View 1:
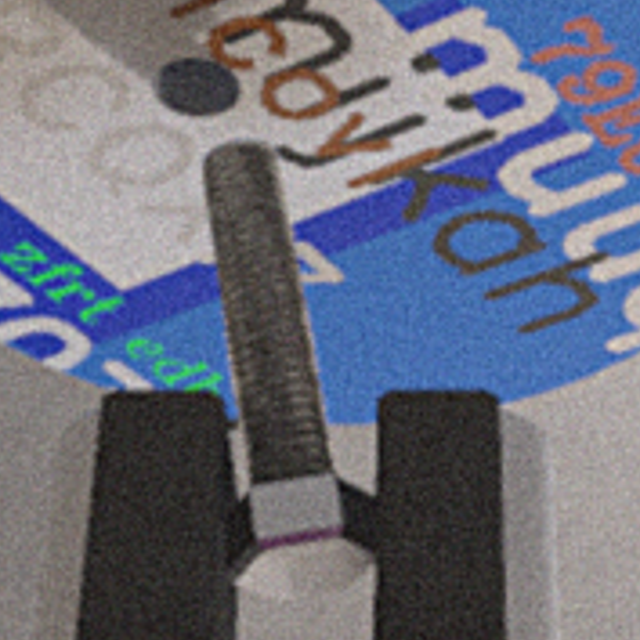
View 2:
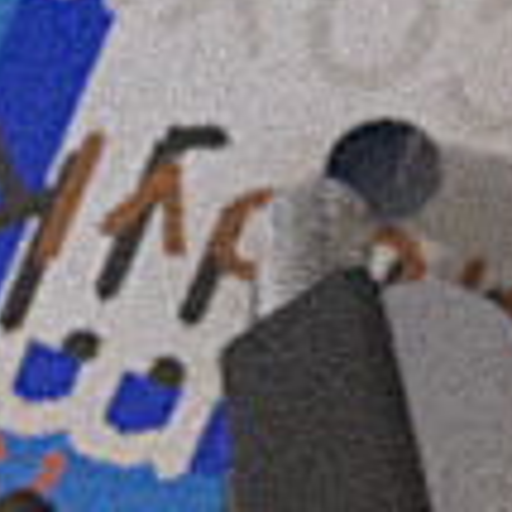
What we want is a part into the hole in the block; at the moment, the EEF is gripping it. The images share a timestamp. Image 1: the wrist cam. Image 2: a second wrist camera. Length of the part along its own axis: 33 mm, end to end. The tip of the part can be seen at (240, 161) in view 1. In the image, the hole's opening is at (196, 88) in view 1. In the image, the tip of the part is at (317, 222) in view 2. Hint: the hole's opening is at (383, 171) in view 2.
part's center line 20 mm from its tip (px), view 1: (279, 399)
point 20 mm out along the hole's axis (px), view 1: (177, 312)
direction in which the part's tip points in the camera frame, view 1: [-0.18, -0.84, 0.51]
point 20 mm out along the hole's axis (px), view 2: (444, 409)
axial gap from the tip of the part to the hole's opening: 4.8 mm
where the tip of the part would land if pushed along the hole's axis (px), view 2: (307, 171)
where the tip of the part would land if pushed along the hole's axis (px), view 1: (243, 111)
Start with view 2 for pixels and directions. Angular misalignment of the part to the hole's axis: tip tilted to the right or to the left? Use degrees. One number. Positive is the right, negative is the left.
11
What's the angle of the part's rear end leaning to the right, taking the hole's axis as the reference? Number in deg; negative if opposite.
-11
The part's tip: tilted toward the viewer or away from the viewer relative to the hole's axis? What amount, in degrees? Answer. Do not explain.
1° toward
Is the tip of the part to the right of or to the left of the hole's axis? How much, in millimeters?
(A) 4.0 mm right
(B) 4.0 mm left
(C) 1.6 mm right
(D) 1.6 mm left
B
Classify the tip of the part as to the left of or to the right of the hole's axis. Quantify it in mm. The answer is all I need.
4.0 mm left
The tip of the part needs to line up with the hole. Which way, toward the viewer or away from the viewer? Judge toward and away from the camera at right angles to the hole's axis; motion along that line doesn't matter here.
away
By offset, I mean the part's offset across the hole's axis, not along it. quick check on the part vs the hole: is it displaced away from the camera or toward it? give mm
toward the camera, 1.0 mm
